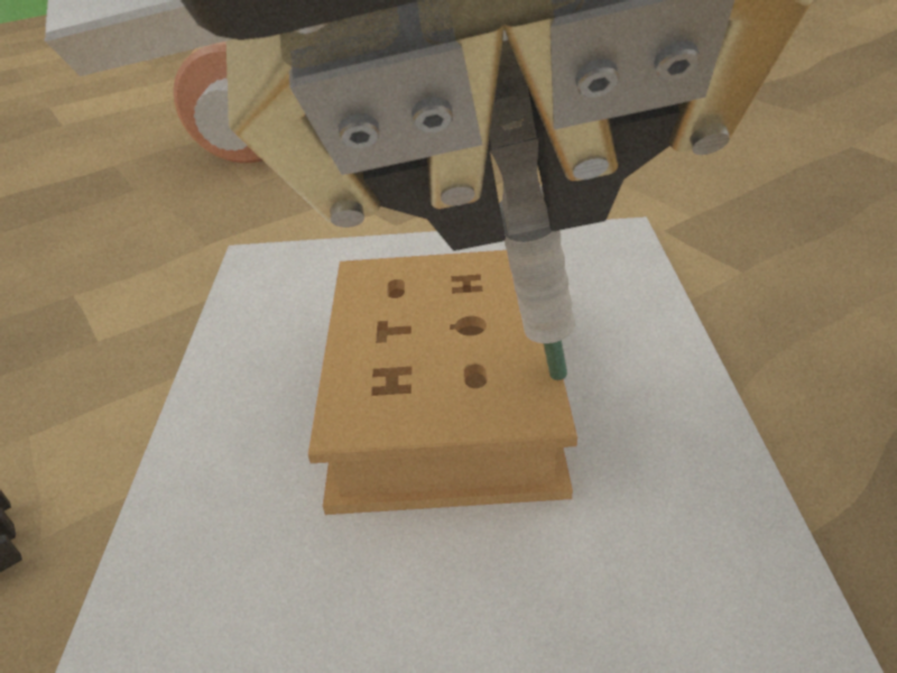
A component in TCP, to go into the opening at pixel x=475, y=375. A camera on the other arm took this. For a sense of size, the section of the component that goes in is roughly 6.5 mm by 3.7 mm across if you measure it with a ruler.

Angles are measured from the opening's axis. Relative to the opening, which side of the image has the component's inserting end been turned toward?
Right
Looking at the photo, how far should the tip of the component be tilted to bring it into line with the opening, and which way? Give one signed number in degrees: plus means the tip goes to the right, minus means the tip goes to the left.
-10°
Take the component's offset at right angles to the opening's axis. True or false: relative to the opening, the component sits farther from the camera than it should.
True
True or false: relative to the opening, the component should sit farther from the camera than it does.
False
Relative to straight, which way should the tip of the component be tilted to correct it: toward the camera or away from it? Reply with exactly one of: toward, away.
toward
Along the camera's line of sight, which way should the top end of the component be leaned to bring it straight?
Away from the camera
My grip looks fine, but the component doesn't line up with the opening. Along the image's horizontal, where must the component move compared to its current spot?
To the left of it.
